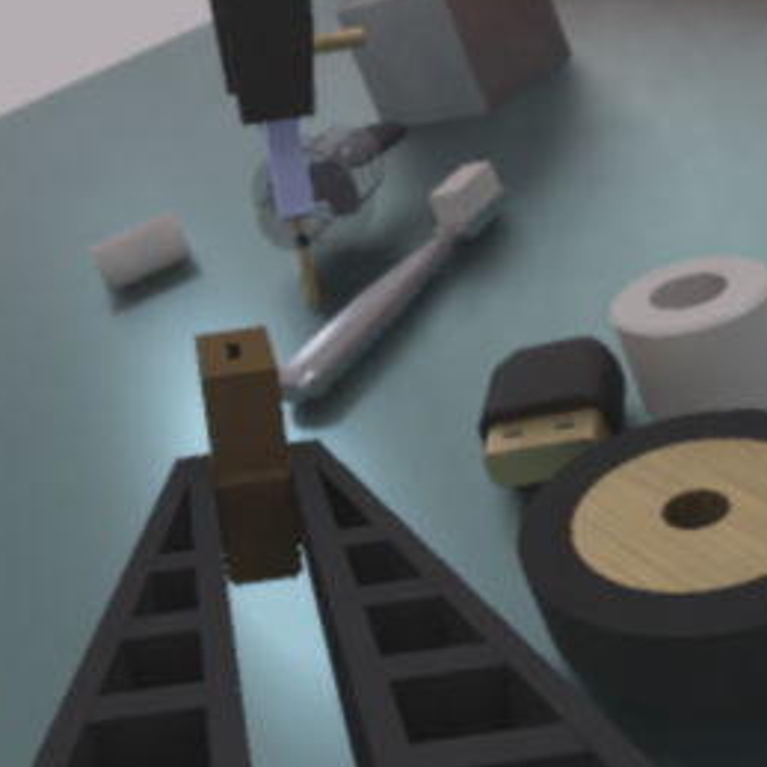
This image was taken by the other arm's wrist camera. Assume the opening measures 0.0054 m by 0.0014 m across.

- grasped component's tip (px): (314, 307)
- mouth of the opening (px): (234, 350)
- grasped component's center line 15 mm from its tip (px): (287, 168)
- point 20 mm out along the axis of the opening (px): (209, 167)
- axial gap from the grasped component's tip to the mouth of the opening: 3.5 mm
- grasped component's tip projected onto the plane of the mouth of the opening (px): (318, 339)
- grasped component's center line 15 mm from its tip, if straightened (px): (298, 169)
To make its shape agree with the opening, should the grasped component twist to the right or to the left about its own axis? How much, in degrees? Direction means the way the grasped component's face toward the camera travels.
Unclear from this view: probably between 7 degrees left and 26 degrees right. A closer look or another angle would help.
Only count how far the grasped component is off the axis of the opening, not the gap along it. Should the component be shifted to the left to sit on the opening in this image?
Yes
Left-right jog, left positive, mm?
8.9 mm
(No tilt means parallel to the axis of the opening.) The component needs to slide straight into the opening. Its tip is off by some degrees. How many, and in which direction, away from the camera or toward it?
21 degrees, toward the camera.
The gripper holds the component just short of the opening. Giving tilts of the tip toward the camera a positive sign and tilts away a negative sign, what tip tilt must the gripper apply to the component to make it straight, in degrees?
-21°
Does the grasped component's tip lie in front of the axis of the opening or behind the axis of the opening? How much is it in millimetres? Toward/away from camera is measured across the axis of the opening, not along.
behind, 0.5 mm
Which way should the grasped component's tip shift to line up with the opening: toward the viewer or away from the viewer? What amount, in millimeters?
toward, 0.5 mm
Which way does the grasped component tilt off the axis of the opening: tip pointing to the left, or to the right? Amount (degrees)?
right, 3 degrees
